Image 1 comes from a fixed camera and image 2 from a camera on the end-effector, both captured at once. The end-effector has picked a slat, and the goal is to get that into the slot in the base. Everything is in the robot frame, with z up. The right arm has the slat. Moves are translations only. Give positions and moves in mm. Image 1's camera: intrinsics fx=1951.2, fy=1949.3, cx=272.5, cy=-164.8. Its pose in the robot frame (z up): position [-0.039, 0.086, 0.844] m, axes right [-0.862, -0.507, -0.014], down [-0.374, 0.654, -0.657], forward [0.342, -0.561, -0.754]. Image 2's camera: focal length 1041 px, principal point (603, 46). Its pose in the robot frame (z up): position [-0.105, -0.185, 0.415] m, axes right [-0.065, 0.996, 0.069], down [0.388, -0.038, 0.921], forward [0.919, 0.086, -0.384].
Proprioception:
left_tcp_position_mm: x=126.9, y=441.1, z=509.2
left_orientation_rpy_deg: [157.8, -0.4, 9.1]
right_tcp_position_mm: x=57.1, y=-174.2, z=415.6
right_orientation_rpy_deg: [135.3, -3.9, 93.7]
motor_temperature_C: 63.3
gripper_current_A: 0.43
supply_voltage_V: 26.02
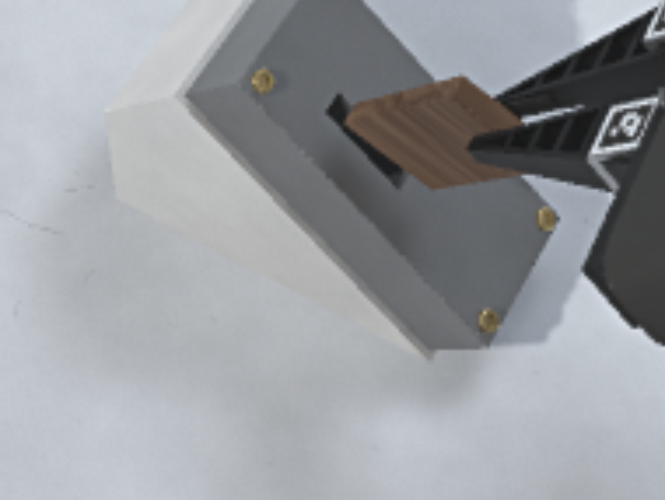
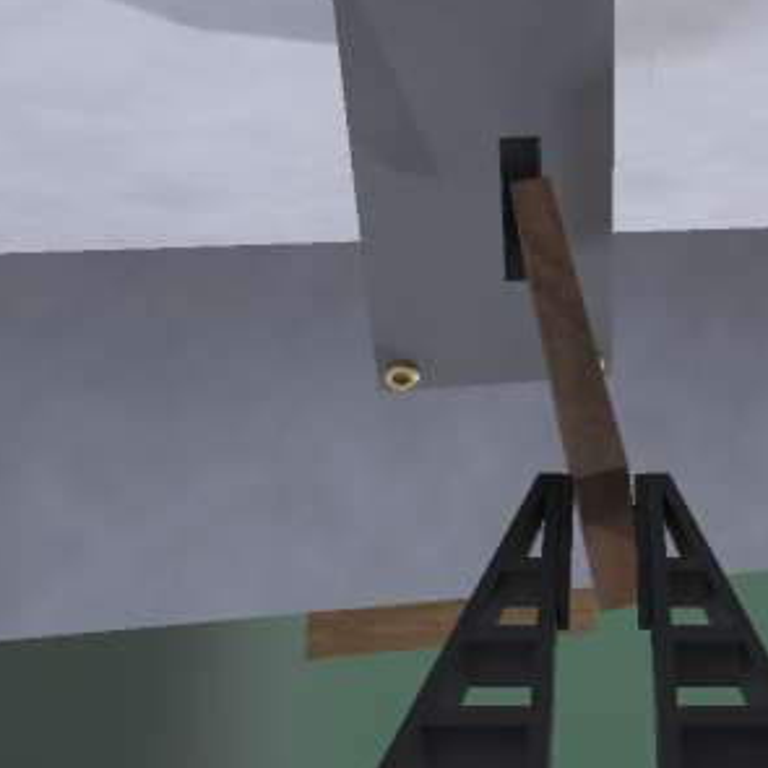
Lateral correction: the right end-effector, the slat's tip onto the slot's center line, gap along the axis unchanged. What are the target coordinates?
x=57.6, y=-177.3, z=416.1
